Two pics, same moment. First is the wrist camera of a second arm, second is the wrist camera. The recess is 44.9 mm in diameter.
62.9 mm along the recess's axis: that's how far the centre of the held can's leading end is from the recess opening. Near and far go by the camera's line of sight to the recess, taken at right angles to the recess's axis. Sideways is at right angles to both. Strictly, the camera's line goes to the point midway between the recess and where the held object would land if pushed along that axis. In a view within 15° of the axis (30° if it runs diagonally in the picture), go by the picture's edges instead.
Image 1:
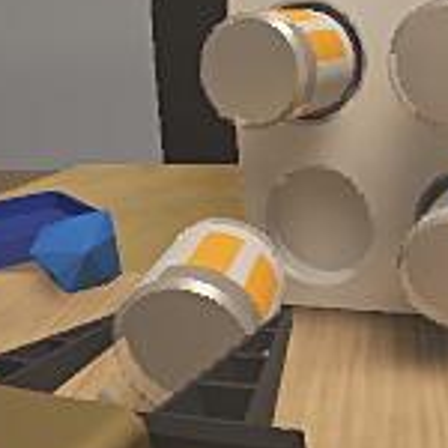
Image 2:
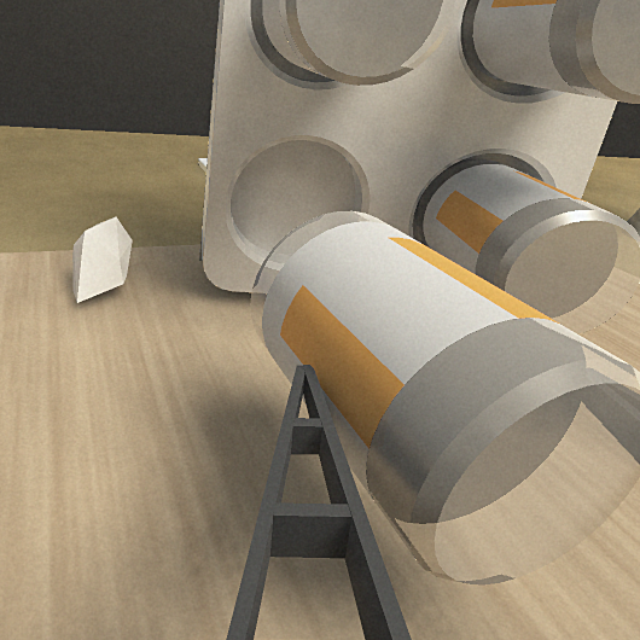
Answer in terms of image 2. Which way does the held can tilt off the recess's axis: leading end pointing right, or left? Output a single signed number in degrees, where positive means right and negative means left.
-15
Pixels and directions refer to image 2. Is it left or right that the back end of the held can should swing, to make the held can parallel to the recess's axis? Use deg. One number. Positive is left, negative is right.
15
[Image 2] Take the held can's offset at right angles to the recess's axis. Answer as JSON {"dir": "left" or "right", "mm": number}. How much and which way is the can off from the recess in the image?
{"dir": "left", "mm": 2.7}
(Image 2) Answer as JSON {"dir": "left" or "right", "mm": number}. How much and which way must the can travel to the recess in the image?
{"dir": "right", "mm": 2.7}
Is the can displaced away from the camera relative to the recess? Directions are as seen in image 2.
No
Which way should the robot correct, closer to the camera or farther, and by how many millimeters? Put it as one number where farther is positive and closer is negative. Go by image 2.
+4.4 mm
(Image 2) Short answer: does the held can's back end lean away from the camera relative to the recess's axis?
Yes
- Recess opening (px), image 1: [314, 225]
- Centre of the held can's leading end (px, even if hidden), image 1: [226, 274]
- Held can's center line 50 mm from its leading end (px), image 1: [189, 342]
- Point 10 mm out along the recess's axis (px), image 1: [305, 233]
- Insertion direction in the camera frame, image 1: [0.27, -0.18, 0.95]
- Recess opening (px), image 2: [296, 207]
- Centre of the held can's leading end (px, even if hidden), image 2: [324, 286]
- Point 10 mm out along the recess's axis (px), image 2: [302, 217]
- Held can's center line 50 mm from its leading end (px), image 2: [507, 454]
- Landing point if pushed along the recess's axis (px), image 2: [283, 199]
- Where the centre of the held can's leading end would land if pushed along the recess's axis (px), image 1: [303, 219]
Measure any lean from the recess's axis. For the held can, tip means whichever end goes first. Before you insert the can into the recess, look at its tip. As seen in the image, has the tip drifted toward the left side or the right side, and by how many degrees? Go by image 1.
The left side, 17 degrees
